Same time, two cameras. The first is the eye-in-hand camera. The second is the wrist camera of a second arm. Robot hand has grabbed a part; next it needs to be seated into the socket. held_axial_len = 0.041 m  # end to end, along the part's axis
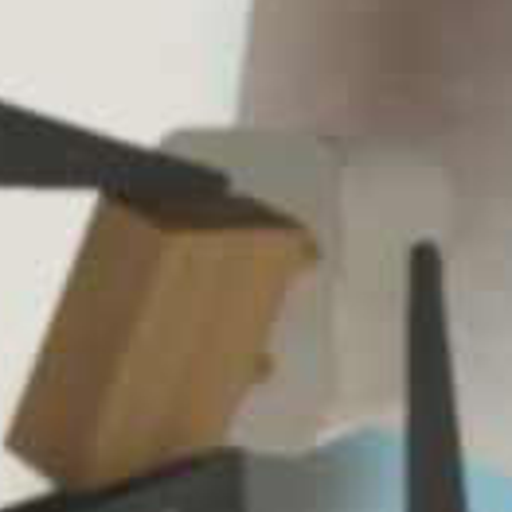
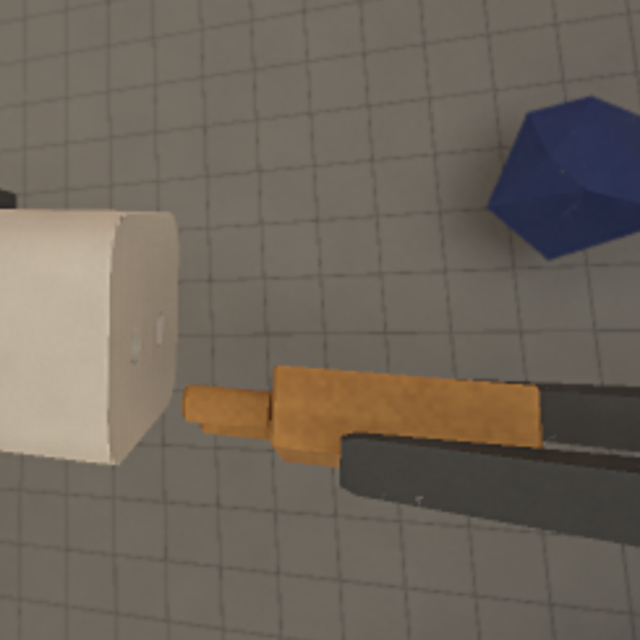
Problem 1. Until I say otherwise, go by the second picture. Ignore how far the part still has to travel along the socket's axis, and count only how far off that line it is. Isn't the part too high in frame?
No
